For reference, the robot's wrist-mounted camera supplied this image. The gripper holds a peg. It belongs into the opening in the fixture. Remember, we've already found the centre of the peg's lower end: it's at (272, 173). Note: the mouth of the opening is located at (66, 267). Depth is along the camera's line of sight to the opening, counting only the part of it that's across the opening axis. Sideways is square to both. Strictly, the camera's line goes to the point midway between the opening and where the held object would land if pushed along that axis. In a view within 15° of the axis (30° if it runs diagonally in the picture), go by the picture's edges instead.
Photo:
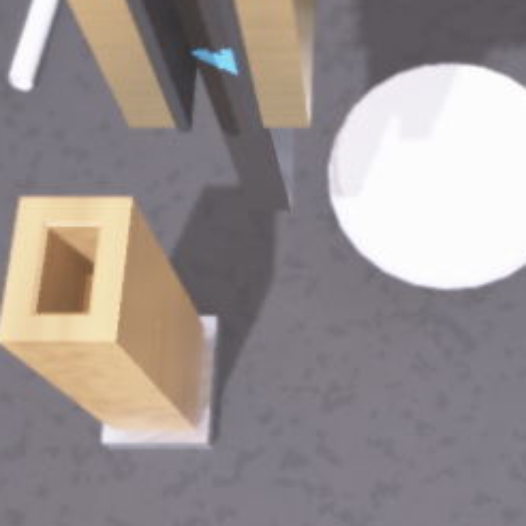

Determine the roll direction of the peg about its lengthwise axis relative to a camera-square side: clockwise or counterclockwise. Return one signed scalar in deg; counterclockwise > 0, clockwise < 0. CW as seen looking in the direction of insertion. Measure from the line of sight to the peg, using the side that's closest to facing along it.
-17
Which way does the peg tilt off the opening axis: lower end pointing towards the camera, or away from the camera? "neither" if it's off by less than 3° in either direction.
neither
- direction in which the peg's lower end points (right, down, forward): [0.04, 0.29, 0.96]
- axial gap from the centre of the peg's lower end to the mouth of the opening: 1.4 mm
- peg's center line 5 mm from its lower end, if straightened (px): (267, 149)
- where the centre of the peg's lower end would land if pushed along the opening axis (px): (274, 180)
